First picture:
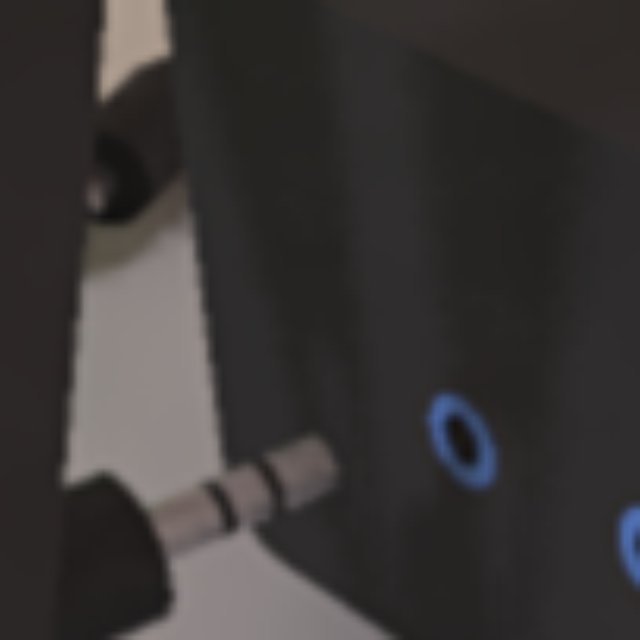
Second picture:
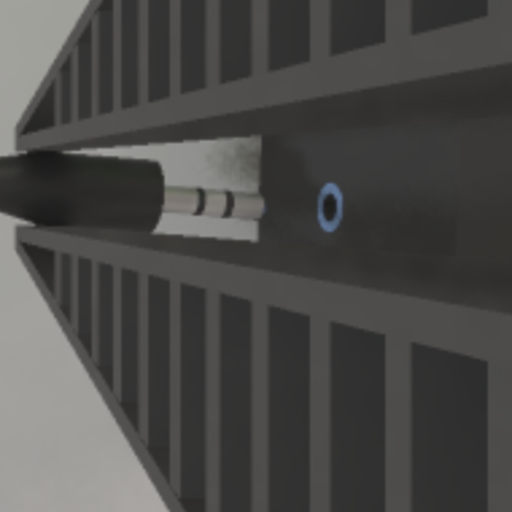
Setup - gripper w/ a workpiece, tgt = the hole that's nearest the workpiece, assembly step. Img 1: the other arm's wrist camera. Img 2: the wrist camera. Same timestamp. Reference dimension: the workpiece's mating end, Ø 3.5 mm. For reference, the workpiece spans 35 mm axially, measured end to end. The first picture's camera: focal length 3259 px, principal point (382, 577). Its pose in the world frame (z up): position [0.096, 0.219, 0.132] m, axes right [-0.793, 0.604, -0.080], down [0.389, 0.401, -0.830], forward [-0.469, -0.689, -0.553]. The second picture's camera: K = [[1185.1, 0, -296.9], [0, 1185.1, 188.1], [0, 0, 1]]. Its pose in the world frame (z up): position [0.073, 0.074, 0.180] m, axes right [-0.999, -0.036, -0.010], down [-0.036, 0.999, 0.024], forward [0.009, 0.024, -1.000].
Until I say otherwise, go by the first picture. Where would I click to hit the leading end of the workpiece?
(328, 459)
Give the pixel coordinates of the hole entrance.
(462, 440)
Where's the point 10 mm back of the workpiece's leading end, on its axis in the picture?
(188, 521)
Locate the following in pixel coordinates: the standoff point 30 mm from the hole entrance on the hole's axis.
(61, 629)
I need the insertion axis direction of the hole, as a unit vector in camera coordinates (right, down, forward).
[0.79, -0.39, 0.47]
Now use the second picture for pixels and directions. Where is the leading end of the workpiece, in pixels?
(261, 207)
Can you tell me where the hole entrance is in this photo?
(330, 207)
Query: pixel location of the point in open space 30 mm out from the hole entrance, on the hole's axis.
(98, 199)
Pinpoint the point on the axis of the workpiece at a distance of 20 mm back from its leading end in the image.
(103, 193)
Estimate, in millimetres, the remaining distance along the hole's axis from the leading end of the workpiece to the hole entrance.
10.3 mm
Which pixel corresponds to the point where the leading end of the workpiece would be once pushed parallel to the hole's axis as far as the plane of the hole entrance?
(343, 210)
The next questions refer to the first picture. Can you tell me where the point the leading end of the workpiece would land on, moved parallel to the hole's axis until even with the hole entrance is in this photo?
(461, 398)
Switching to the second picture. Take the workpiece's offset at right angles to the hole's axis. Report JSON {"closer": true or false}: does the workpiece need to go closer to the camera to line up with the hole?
{"closer": false}
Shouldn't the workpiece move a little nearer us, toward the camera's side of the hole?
No
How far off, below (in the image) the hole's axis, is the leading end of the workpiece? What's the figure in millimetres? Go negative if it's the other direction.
0.3
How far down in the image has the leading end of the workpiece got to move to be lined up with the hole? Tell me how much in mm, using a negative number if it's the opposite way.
-0.3
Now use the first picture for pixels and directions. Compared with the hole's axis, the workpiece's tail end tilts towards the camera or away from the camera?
away
